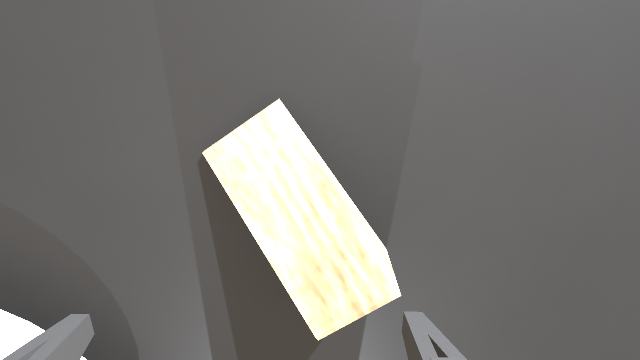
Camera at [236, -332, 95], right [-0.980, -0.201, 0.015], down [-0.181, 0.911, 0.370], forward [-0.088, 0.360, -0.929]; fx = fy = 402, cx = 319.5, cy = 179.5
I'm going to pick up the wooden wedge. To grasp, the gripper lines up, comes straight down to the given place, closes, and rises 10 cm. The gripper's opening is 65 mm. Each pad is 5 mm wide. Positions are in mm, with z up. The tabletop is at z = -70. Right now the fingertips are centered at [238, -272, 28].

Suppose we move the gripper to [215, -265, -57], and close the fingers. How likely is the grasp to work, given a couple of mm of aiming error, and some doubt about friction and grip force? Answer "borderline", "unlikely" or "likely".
unlikely
